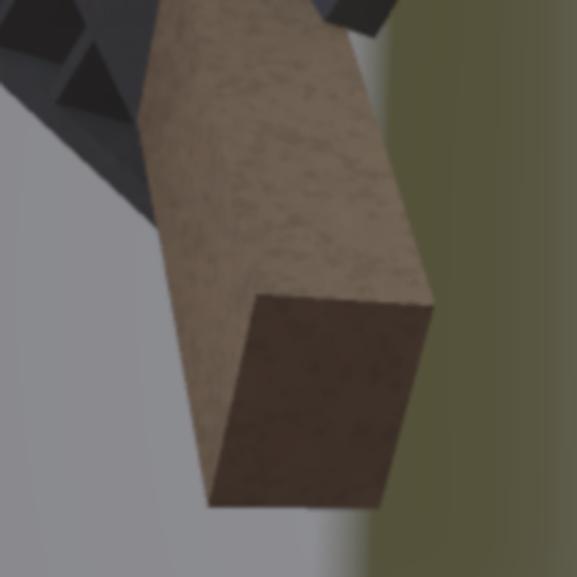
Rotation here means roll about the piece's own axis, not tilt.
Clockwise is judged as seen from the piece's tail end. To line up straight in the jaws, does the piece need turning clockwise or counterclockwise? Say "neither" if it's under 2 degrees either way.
counterclockwise
